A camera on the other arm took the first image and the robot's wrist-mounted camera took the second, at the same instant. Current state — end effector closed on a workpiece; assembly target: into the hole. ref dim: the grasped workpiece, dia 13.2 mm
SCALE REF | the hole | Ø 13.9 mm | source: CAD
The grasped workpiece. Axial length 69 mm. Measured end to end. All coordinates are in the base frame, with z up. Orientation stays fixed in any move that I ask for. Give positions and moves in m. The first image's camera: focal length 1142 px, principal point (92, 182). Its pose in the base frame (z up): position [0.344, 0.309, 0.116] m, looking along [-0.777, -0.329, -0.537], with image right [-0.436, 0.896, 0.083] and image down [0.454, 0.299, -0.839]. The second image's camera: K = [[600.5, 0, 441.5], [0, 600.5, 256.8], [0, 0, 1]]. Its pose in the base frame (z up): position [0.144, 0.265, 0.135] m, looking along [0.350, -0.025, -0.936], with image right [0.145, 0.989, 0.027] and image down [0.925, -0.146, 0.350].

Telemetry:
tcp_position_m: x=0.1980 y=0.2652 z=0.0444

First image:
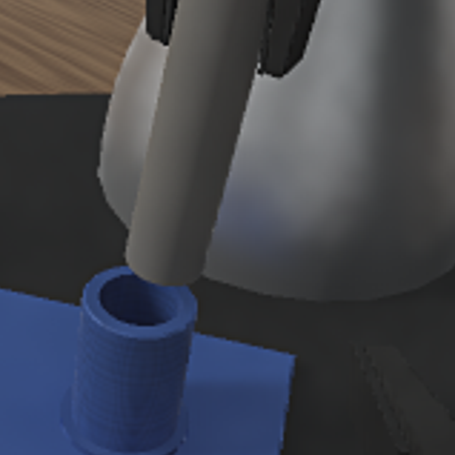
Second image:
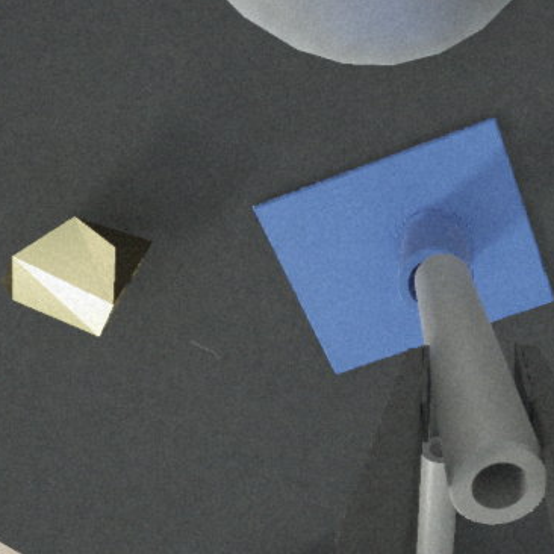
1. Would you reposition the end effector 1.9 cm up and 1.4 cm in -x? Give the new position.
x=0.1840 y=0.2652 z=0.0634

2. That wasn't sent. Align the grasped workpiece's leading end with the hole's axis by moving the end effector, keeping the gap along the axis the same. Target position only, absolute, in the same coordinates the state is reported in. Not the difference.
x=0.2016 y=0.2632 z=0.0444
